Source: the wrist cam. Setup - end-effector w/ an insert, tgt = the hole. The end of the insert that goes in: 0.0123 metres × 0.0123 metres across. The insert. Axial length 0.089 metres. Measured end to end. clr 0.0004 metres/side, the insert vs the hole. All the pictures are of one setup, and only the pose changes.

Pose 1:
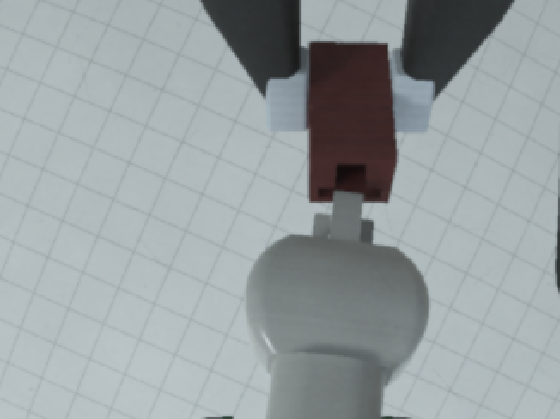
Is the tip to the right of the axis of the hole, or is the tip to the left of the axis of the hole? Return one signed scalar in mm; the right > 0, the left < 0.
-1
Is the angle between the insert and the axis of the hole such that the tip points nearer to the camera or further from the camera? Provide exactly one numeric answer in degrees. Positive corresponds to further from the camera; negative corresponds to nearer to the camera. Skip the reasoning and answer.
4
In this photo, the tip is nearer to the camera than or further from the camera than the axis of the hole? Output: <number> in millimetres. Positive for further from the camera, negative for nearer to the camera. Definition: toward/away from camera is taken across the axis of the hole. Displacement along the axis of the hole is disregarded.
2
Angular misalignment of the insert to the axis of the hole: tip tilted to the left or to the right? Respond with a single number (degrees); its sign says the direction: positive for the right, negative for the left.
6
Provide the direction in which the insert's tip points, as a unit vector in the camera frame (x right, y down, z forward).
[0.12, -0.91, 0.38]

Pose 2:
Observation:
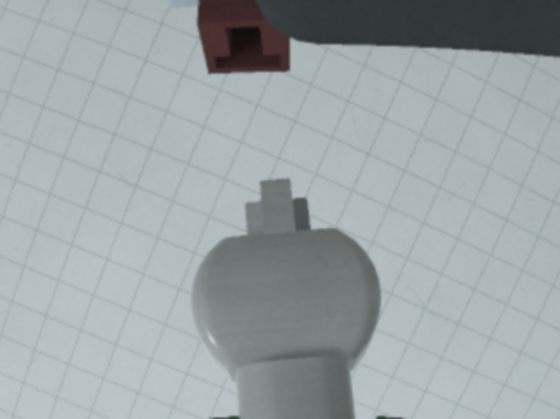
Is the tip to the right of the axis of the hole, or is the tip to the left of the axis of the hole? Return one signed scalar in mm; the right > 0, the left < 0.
6
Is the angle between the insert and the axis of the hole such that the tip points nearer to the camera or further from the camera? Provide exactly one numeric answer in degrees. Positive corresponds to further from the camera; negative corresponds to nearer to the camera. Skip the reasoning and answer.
1
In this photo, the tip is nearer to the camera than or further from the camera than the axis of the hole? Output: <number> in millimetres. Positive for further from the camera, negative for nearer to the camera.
12
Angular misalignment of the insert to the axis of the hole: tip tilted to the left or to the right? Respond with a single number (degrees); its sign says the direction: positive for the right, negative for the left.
-5
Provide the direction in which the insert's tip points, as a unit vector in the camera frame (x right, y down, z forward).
[-0.09, -0.96, 0.27]

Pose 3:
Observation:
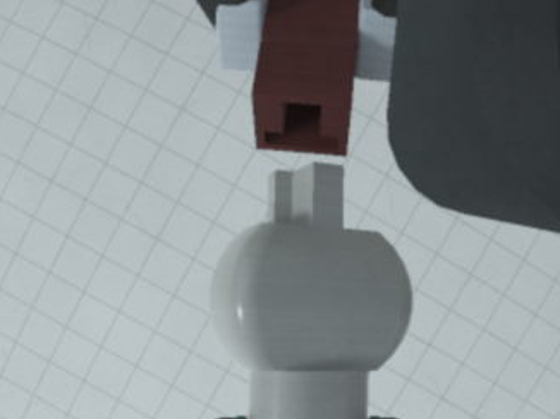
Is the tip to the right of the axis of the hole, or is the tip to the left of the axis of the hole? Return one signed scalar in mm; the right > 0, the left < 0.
3
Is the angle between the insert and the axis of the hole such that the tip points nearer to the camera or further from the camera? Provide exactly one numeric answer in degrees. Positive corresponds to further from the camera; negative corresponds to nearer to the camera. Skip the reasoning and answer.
-20
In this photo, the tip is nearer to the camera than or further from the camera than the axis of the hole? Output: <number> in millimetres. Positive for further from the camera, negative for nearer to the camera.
5
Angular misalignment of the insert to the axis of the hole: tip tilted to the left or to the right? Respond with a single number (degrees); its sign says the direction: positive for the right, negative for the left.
-5
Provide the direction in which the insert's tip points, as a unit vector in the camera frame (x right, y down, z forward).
[0.02, -1.00, -0.01]

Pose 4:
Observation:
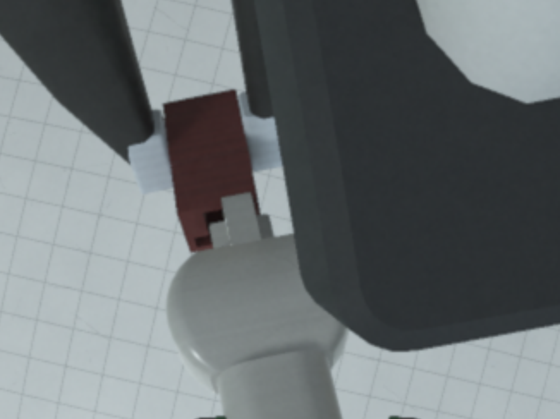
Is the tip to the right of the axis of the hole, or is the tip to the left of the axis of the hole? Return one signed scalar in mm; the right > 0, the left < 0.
4
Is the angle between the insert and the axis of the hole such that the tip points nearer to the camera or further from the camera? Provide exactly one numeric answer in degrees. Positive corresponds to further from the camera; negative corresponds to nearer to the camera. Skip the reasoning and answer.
0
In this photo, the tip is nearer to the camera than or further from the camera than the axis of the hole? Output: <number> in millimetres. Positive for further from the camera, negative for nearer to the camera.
-9
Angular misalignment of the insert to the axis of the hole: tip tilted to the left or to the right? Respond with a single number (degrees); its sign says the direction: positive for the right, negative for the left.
-1
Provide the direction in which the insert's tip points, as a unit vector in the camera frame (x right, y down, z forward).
[-0.20, -0.90, 0.38]

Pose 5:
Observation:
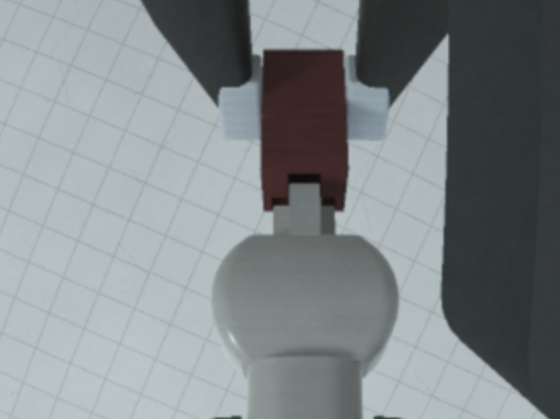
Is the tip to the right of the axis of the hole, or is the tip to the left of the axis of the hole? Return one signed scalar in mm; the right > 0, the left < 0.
0
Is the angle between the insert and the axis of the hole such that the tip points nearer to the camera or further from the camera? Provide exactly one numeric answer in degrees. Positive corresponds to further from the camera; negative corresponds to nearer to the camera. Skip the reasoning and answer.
0
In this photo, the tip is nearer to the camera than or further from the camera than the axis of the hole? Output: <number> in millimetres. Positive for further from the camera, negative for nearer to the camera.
0
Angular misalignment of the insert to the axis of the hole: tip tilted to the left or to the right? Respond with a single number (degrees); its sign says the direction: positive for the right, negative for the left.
0
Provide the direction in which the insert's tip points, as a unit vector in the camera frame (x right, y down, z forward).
[0.01, -0.95, 0.33]

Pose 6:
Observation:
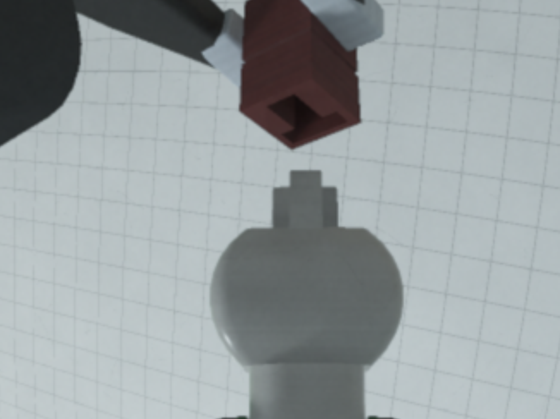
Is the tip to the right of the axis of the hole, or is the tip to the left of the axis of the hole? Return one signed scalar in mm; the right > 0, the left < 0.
1
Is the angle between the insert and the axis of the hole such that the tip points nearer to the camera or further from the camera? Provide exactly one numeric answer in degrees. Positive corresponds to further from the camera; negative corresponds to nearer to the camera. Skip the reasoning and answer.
-10
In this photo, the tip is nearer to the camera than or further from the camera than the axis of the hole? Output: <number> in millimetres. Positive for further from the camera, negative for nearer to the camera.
3
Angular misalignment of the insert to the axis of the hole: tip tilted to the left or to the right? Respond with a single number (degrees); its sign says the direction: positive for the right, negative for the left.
0
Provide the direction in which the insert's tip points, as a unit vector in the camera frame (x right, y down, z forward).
[0.00, -0.99, 0.15]

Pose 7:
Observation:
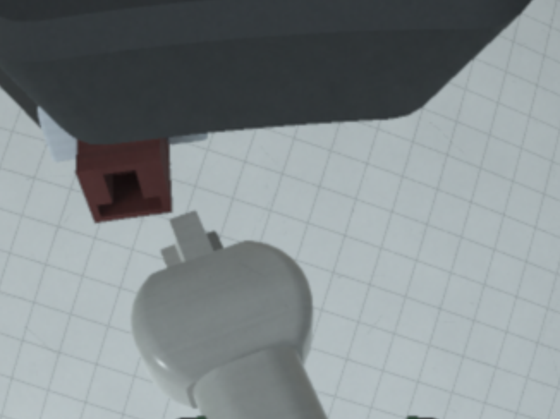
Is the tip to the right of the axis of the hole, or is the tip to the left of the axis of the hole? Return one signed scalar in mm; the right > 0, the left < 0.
12
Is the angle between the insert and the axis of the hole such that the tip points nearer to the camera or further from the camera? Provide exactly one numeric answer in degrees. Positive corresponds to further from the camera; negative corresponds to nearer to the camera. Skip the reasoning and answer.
2
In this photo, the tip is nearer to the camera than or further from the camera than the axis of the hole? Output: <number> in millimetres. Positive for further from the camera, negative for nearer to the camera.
6
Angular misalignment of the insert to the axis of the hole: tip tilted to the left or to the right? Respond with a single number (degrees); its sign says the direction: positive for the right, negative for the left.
-15
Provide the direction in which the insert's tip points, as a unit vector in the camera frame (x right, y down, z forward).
[-0.37, -0.82, 0.43]

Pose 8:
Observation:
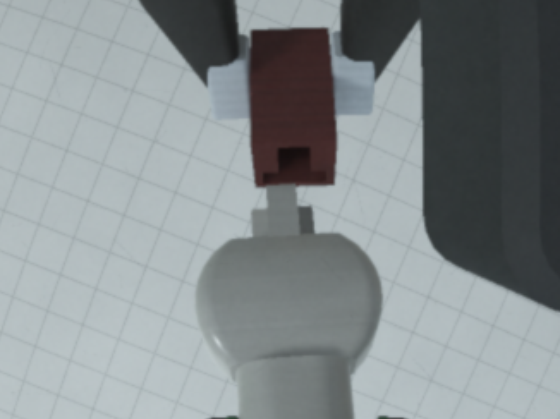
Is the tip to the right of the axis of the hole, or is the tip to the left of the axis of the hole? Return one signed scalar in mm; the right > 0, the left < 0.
-3
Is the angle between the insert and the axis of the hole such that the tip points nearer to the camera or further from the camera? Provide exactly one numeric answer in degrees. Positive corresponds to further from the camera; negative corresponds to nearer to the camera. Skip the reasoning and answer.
0
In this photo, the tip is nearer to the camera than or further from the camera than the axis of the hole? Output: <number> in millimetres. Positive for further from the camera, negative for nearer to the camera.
1
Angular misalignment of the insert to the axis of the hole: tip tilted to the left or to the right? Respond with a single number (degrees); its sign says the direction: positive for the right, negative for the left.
-2
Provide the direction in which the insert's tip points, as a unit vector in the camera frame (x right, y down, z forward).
[-0.06, -0.94, 0.33]
